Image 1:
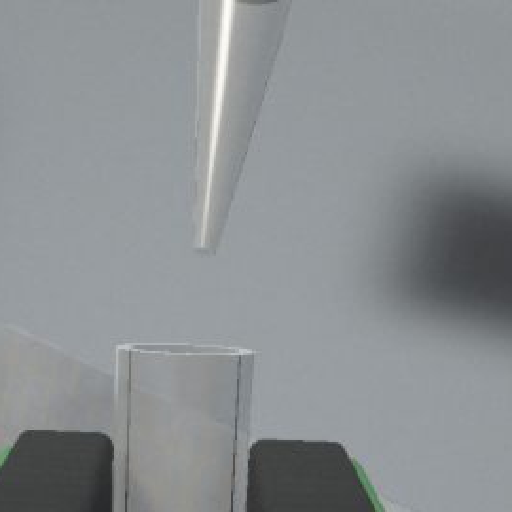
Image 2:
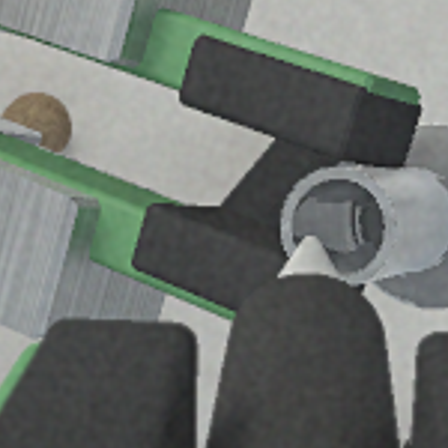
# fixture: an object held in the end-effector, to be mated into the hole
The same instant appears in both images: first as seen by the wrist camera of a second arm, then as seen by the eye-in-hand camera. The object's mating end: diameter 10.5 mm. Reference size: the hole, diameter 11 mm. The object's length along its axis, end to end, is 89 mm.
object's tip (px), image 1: [204, 252]
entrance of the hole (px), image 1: [185, 348]
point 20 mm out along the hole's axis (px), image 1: [193, 133]
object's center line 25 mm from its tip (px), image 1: [241, 20]
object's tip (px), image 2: [310, 245]
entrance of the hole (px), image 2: [337, 227]
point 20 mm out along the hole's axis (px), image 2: [277, 234]
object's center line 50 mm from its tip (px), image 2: [303, 435]
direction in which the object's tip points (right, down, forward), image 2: [0.02, -0.33, 0.95]
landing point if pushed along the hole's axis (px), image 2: [336, 241]
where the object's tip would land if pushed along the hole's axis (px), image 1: [200, 349]
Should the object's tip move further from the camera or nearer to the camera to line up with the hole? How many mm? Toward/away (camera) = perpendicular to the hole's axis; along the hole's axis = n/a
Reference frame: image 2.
nearer, 0.3 mm
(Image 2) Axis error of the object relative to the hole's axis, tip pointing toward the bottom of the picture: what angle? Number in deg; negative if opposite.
-15
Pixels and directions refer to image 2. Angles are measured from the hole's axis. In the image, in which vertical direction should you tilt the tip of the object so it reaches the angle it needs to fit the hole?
Down
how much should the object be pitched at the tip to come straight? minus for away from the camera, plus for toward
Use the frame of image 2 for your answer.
+16°
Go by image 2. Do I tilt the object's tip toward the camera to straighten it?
Yes.
